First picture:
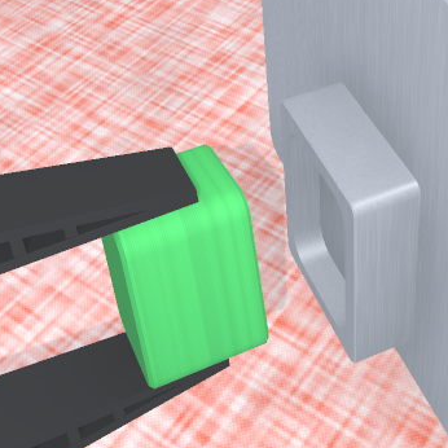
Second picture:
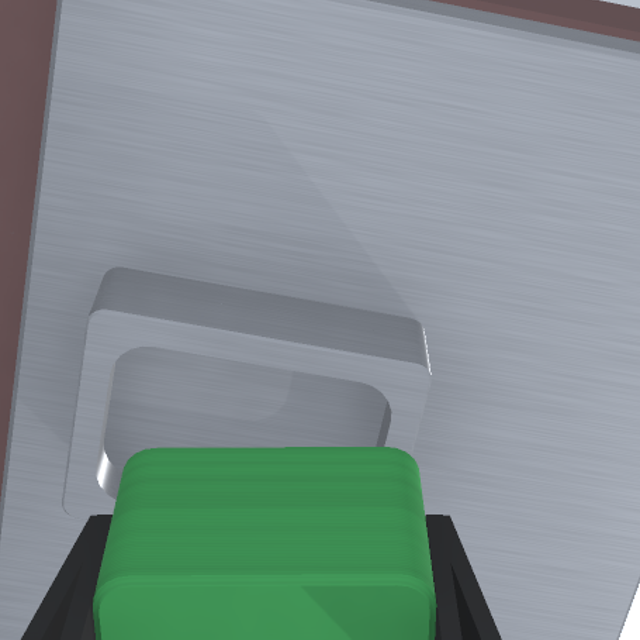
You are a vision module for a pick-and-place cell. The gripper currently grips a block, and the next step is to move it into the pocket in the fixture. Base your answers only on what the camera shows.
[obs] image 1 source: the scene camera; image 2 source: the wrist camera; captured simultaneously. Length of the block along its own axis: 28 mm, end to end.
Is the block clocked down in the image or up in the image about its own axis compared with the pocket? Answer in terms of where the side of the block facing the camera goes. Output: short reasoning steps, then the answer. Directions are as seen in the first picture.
Across its leading end, its midline runs from [226, 168] to [249, 310]
Matched to the pocket, that would run from [232, 178] to [242, 298]
So it's rolled about 11° up in the image
Answer: Up
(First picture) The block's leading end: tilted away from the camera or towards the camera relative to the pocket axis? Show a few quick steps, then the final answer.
If it were straight, the block would be seen about 79° from end-on
It's seen about 78° from end-on
Its tail end leans 79 - 78 = 1° towards the camera, so its leading end points away from the camera
Answer: Away
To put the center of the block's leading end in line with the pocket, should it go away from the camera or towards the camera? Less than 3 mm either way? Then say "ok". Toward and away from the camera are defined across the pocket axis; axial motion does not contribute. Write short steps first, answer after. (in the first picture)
The first picture: leading end at [238, 241], pocket at [316, 232]
The second picture: leading end at [272, 521], pocket at [242, 444]
Let g be the gap along the axis, d the offset away from the first picture's camera, and s the offset downward in the first picture
s ≈ -4.0 mm
In the first picture it looks 17.3 mm out along the axis: 0.97 g + 0.26 d = 17.3
In the second picture it looks 5.6 mm across the axis (right is positive): -0.73 d - 0.68 s = 5.6
Solving: g = 18.9 mm, d = -3.9 mm
Answer: Away
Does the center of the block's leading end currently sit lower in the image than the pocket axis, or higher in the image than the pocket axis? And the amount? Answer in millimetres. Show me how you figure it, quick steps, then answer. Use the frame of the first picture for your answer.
Leading end at [238, 241], pocket at [316, 232]
Gap along the axis ≈ 18.9 mm
Pushed straight in, it lands at [315, 214]
Its miss has a component of 17.8 px up in the image
Scale that way ≈ 4.46 px/mm
Offset = 17.8 / 4.46 = 4.0 mm
Answer: 4.0 mm higher
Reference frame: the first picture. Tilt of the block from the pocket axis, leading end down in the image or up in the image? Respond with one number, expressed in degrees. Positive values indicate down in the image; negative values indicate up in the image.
-1
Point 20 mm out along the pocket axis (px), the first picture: [236, 261]
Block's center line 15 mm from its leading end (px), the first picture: [174, 265]
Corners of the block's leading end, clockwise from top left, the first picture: [206, 140], [248, 198], [270, 345], [229, 278]
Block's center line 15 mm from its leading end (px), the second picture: [269, 594]
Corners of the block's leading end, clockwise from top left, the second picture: [128, 449], [413, 448], [408, 588], [139, 590]
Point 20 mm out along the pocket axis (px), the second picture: [233, 523]
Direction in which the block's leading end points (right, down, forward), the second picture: [-0.01, -0.42, 0.91]
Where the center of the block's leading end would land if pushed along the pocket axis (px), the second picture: [277, 446]
